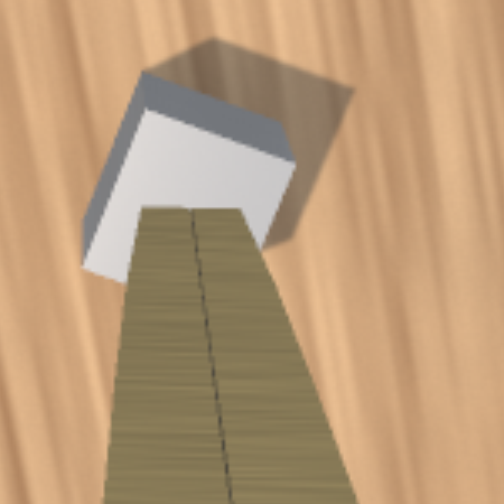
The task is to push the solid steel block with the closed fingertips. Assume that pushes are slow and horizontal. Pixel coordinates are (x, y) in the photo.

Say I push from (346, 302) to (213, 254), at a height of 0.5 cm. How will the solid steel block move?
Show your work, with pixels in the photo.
In the photo, it goes mostly left.
The center of mass is at (184, 192). Projected to the push's height, it's at (183, 184).
The push's line passes below the center of mass.
Pushing left, below the center of mass, turns it clockwise.
Answer: It slides, and turns clockwise by about 20° (seen from above).
